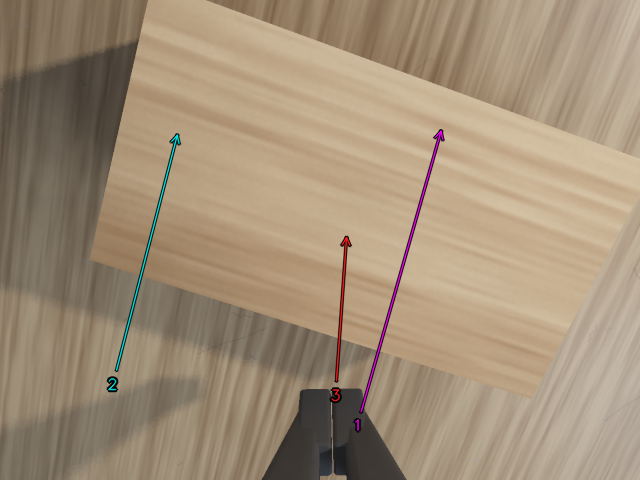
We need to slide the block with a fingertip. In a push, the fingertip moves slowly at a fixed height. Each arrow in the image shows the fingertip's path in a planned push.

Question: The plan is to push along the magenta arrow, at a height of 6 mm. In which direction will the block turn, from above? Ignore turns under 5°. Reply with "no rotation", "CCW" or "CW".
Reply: CCW
